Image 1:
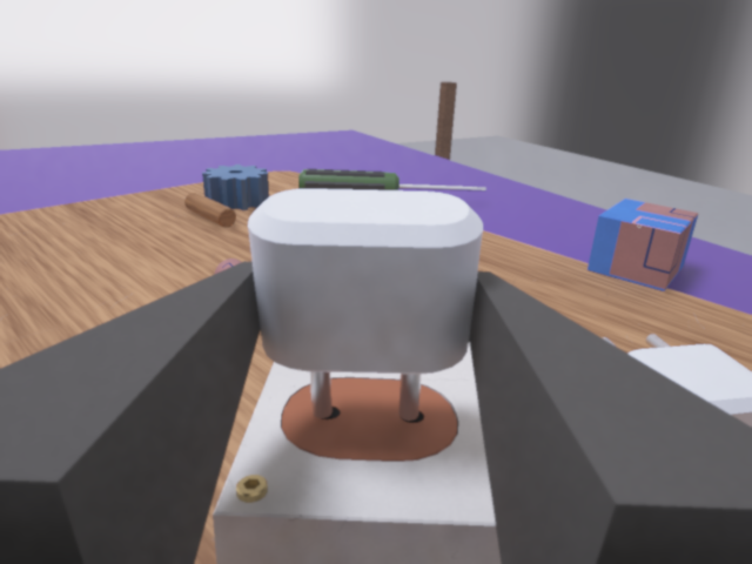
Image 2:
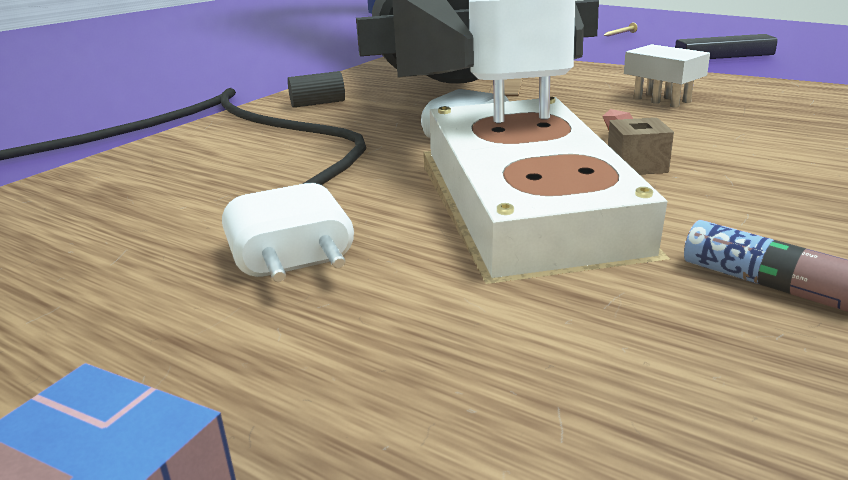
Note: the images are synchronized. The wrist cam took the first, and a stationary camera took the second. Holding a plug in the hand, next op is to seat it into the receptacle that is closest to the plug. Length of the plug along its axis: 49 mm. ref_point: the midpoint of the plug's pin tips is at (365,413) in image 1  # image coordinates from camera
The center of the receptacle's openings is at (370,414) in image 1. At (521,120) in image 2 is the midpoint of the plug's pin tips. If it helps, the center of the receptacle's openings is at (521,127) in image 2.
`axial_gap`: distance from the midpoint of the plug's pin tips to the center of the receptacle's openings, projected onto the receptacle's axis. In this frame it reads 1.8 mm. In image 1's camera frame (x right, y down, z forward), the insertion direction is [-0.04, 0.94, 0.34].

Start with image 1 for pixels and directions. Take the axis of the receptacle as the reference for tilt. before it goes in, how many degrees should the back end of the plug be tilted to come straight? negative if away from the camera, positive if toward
-11°

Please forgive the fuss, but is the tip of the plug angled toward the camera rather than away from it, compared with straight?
No

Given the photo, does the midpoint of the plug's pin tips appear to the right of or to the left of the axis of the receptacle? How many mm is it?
1.1 mm left

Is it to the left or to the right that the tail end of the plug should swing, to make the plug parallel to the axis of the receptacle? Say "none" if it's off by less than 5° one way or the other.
none

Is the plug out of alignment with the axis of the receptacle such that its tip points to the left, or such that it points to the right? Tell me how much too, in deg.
1° right

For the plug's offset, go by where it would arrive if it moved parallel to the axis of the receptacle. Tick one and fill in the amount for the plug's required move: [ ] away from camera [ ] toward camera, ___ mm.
Away from camera, 2.5 mm

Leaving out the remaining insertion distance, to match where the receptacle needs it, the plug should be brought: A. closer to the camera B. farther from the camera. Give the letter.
B
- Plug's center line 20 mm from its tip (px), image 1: (365,341)
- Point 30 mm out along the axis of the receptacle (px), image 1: (375,290)
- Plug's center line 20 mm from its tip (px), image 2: (521,70)
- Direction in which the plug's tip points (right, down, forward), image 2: [0.05, 0.94, 0.34]
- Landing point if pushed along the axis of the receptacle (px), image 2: (521,124)
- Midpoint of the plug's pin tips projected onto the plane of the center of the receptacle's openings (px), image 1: (365,420)
